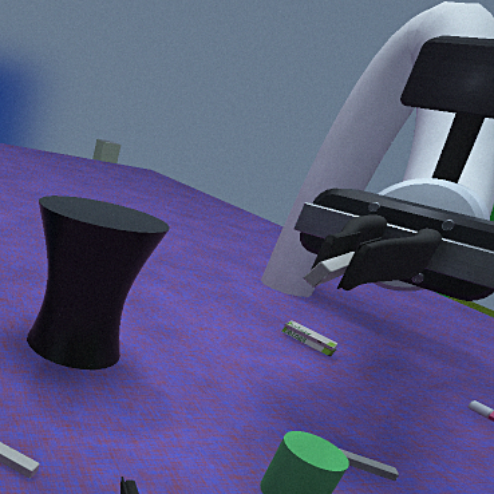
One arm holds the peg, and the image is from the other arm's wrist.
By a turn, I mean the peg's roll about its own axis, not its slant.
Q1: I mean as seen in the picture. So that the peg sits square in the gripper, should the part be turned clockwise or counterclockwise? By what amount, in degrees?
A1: counterclockwise, 24 deg
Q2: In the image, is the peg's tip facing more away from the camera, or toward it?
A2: toward
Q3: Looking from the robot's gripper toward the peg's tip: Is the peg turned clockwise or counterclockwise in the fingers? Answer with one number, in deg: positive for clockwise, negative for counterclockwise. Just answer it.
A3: -24
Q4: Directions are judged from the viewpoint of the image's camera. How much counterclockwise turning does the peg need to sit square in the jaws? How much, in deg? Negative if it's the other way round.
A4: 24
